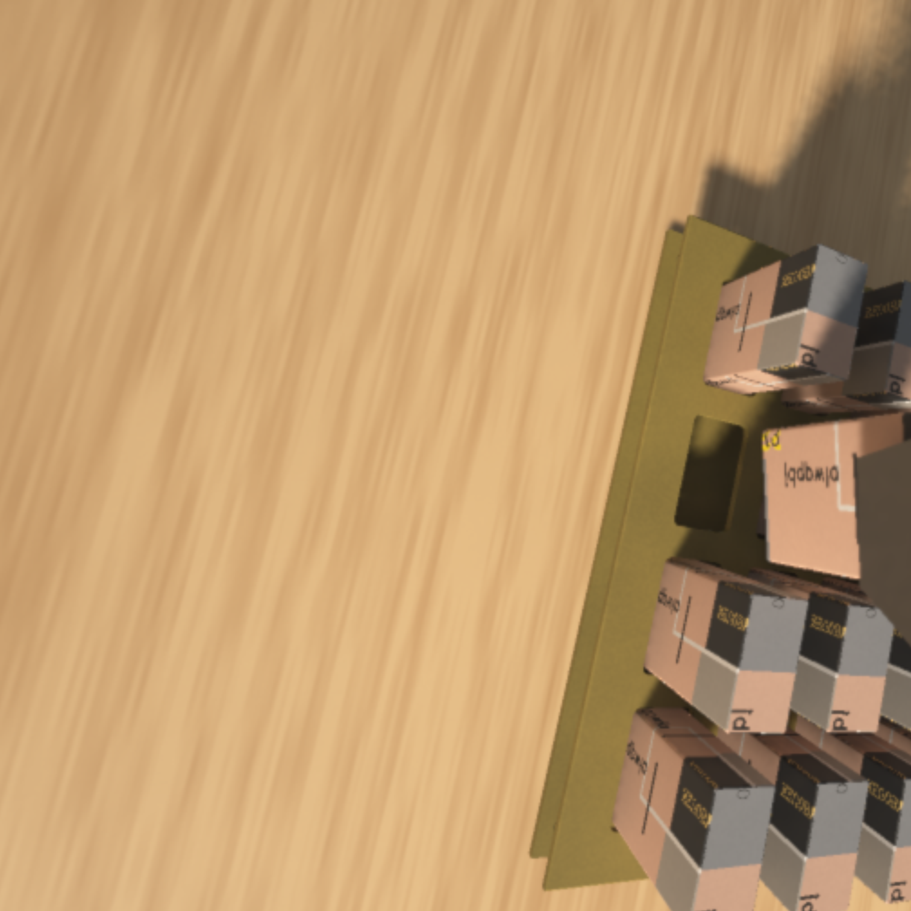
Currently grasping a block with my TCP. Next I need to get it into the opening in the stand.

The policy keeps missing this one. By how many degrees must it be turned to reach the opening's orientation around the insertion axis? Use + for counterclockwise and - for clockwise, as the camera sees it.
-13°

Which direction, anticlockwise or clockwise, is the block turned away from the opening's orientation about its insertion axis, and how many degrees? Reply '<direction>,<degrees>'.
anticlockwise,13

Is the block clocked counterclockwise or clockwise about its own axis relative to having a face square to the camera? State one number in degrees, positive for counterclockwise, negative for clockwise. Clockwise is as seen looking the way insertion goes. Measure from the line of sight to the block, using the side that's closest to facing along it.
5

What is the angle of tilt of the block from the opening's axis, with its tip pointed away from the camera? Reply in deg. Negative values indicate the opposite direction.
0

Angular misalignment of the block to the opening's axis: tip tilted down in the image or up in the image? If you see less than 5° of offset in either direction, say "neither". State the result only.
neither

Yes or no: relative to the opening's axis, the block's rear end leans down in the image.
no

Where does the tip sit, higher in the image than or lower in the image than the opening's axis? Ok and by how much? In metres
0.0020 m lower

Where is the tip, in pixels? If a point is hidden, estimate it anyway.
[793, 493]

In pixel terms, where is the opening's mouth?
[712, 474]

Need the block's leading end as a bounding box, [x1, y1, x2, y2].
[761, 429, 823, 561]

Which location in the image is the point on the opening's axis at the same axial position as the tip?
[795, 481]

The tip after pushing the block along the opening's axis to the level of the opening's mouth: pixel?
[710, 483]
